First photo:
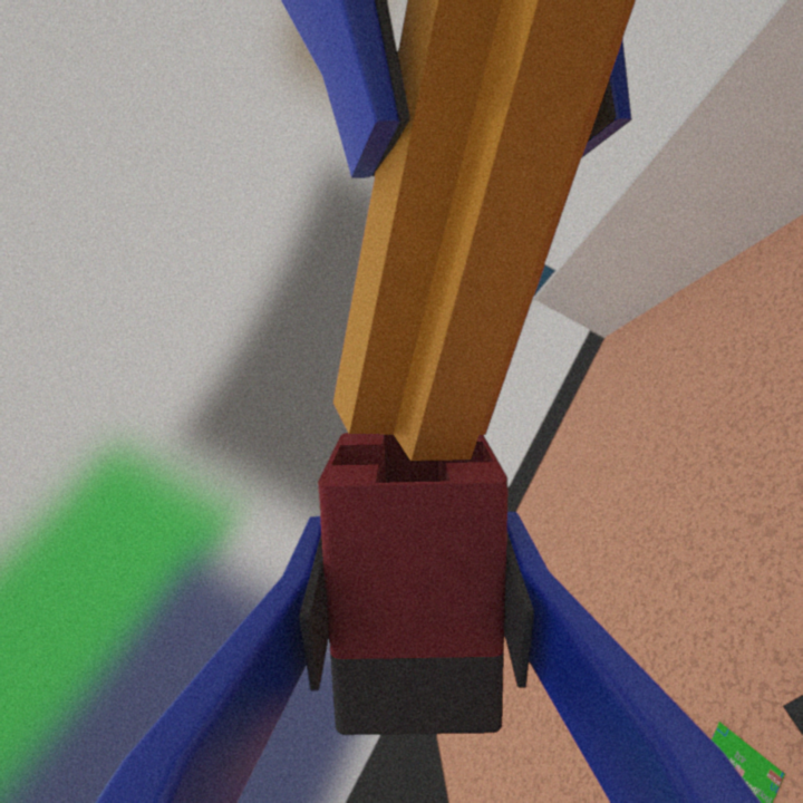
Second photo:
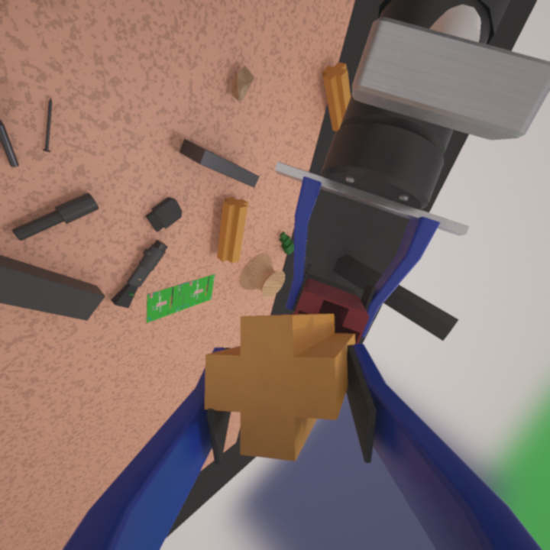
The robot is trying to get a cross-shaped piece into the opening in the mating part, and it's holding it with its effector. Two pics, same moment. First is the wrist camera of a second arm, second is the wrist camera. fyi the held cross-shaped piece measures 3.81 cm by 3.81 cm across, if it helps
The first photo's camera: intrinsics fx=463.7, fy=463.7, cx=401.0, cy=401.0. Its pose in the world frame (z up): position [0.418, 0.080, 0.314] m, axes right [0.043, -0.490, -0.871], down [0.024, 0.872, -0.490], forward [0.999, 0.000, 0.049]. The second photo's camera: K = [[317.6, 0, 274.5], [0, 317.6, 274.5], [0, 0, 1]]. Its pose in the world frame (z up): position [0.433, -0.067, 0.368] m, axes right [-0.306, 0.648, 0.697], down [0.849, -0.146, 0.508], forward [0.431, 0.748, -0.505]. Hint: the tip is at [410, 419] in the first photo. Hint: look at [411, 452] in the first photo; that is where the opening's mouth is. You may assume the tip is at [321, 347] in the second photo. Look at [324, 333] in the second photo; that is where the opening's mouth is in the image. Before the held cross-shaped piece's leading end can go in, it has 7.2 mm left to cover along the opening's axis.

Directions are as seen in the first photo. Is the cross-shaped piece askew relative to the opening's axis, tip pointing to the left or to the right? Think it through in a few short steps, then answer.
Tip at [410, 419]
50 mm back along its center line: [463, 219]
If it were straight, that would be at [405, 216]
The difference has a component of 55.0 px to the right
At about 4.37 px/mm, that's 55.0 / 4.37 = 12.6 mm
Its back end leans asin(12.6 / 50) = 15° that way, so its tip points to the left
=> Left
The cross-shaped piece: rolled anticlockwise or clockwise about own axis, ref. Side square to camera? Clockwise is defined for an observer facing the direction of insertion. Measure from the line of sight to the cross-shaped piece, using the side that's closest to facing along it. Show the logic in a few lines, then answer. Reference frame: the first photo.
Across its tip, its midline runs from [340, 417] to [472, 420]
Square to the camera, that would run from [340, 400] to [481, 437]
So it's rolled about 29° anticlockwise
=> Anticlockwise
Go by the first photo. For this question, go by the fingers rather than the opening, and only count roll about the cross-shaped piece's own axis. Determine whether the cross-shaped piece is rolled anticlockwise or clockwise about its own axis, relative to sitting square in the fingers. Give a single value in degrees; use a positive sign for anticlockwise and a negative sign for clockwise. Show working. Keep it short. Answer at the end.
Across its tip, its midline runs from [340, 417] to [472, 420]
Square in the fingers, that would run from [340, 417] to [471, 420]
So it's rolled about 1° clockwise
=> -1
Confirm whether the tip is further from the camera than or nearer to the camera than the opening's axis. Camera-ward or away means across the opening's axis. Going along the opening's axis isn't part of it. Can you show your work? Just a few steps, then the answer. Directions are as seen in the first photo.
The first photo: tip at [410, 419], opening at [411, 452]
The second photo: tip at [321, 347], opening at [324, 333]
Let g be the gap along the axis, d the offset away from the first photo's camera, and s the offset to the right in the first photo
s ≈ -0.1 mm
In the first photo it looks 8.8 mm out along the axis: 0.95 g + 0.32 d = 8.8
In the second photo it looks 7.8 mm out along the axis: 0.34 g + 0.85 d - 0.39 s = 7.8
Solving: g = 7.2 mm, d = 6.3 mm
=> Further
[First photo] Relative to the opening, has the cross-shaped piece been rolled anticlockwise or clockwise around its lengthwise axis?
Anticlockwise
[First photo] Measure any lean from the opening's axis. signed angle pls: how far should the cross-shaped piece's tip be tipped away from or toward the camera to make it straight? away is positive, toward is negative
-12°
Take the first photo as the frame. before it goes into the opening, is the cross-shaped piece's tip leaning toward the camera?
no
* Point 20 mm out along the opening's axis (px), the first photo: [409, 374]
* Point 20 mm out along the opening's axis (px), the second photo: [325, 346]
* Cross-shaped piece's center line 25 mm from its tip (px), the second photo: [314, 352]
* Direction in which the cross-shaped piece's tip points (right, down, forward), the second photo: [0.29, 0.11, 0.95]
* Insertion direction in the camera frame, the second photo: [0.13, -0.17, 0.98]
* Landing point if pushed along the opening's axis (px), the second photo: [321, 342]
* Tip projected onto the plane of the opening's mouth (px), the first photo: [411, 445]
